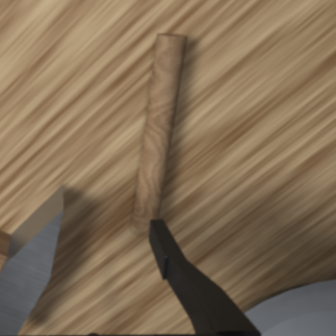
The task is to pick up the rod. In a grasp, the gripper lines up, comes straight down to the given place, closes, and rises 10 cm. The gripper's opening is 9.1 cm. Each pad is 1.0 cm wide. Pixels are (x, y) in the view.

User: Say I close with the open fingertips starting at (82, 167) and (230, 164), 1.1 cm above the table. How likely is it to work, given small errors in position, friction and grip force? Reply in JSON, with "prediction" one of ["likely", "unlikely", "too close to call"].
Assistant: {"prediction": "too close to call"}
